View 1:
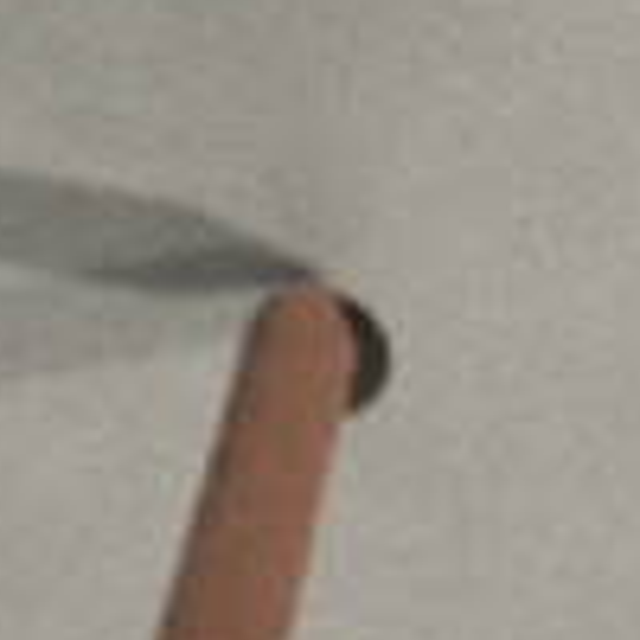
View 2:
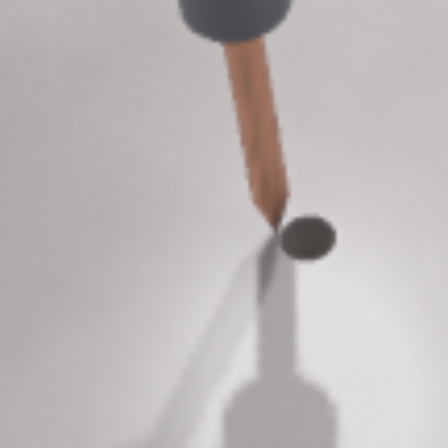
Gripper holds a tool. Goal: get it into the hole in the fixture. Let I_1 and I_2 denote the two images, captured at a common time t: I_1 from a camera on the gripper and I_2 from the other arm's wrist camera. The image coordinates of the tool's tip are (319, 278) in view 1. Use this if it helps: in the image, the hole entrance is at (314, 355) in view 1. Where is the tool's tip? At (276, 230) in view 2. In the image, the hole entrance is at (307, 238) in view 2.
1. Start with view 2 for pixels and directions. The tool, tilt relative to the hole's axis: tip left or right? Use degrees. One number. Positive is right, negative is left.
2
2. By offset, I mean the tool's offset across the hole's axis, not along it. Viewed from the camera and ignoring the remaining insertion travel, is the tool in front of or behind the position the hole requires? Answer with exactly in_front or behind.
behind
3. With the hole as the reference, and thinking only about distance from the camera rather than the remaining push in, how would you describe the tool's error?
Further from the camera than the target
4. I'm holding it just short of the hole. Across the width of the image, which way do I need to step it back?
To the right.
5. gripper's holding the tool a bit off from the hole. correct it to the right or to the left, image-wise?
to the right
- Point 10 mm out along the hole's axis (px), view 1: (287, 475)
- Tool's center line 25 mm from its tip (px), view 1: (239, 580)
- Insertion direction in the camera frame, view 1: [-0.02, -0.55, 0.83]
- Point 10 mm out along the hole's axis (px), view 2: (302, 186)
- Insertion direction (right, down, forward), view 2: [0.05, 0.68, 0.73]
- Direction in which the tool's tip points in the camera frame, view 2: [0.09, 0.68, 0.73]
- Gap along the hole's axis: 0.2 mm
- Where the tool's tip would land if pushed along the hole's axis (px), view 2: (276, 231)
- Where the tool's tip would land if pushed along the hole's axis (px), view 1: (319, 276)
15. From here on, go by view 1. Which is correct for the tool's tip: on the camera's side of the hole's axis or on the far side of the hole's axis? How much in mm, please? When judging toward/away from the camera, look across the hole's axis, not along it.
Camera's side, 3.9 mm
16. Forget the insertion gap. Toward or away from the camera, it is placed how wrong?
Too much toward the camera
